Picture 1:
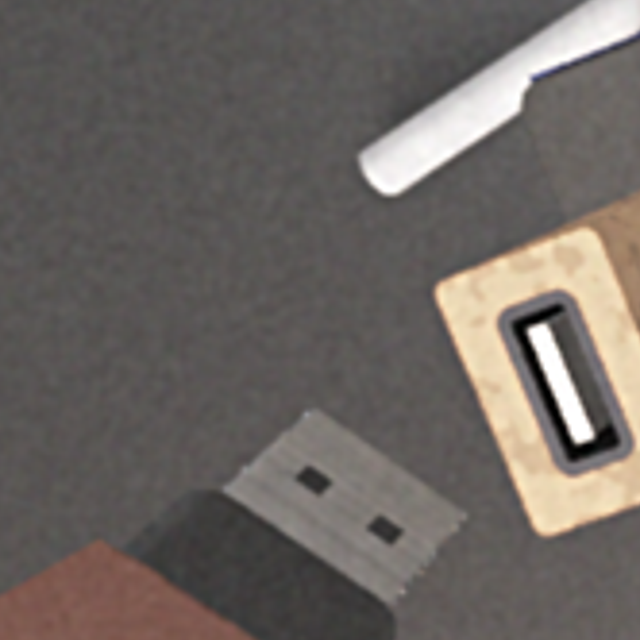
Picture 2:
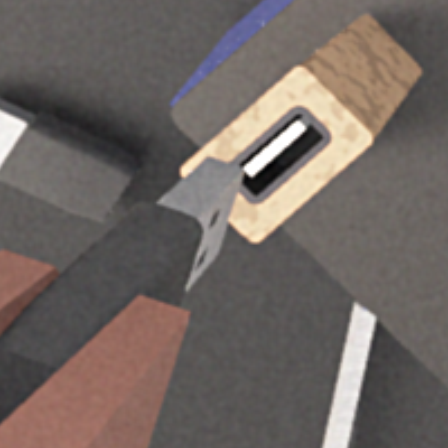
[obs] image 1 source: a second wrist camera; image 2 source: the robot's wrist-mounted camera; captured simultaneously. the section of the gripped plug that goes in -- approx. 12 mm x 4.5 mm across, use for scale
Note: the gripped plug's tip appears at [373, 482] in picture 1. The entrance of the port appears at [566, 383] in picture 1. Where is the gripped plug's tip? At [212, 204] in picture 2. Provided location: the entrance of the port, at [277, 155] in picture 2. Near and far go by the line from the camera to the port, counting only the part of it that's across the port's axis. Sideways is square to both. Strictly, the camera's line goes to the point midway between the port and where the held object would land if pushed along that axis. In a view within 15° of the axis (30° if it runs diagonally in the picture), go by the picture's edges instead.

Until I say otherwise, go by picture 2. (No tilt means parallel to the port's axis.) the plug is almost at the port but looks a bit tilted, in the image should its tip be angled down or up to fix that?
its tip should be angled down.
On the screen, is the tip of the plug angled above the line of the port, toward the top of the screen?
Yes
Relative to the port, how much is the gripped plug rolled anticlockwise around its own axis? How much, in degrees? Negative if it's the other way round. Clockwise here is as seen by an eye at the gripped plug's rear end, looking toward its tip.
+27
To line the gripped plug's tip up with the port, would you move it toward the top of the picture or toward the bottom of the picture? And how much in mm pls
2 mm down
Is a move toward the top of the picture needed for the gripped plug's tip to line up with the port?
No
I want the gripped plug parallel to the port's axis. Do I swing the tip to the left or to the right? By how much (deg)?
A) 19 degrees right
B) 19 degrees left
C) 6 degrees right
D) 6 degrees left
D
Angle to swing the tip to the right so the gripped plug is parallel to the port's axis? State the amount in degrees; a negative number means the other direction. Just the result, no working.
-6
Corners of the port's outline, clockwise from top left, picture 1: [508, 321], [562, 300], [623, 445], [569, 465]
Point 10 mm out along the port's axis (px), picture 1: [498, 426]
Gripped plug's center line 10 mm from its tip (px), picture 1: [292, 568]
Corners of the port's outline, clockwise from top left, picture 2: [229, 172], [299, 111], [325, 137], [255, 198]
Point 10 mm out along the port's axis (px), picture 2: [251, 181]
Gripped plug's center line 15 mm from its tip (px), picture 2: [139, 282]
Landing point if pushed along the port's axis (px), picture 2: [276, 142]
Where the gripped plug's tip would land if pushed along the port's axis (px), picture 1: [545, 375]
